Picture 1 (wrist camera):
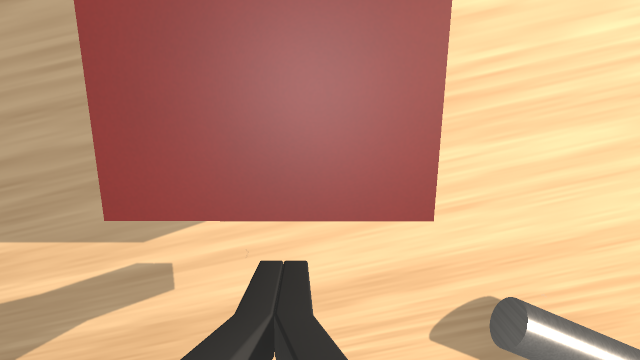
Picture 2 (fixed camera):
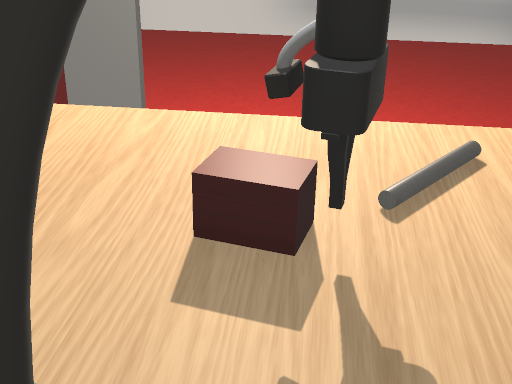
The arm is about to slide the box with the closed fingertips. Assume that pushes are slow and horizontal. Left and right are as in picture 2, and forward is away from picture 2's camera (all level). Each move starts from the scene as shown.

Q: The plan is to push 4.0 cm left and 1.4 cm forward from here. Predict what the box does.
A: It slides along with almost no turn.

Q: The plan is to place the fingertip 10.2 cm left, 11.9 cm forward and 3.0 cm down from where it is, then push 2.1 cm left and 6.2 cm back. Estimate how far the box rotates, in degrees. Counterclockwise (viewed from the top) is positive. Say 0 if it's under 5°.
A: 31

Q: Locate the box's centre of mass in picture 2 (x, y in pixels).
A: (255, 198)

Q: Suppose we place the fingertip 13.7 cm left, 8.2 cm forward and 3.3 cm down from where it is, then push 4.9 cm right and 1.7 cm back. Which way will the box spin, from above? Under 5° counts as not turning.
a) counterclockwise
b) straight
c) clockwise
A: c

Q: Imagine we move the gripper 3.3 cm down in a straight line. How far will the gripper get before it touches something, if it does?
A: All the way

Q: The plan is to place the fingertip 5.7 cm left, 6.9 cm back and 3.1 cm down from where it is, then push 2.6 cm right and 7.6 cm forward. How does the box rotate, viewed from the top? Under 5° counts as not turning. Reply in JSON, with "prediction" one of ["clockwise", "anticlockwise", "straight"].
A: {"prediction": "anticlockwise"}

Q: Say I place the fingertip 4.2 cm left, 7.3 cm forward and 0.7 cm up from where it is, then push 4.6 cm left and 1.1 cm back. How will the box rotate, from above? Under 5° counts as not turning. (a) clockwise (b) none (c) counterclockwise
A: c

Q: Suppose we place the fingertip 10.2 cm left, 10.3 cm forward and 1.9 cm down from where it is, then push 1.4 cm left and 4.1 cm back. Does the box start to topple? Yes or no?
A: No

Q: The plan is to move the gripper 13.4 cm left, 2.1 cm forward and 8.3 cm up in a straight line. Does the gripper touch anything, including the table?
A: Yes

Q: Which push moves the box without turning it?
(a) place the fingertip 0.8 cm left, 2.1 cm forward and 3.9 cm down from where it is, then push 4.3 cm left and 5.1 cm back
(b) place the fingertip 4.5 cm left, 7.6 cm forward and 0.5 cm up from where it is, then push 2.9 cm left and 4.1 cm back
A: (b)

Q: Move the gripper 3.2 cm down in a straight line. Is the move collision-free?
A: Yes.

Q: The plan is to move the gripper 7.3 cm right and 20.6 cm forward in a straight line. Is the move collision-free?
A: Yes
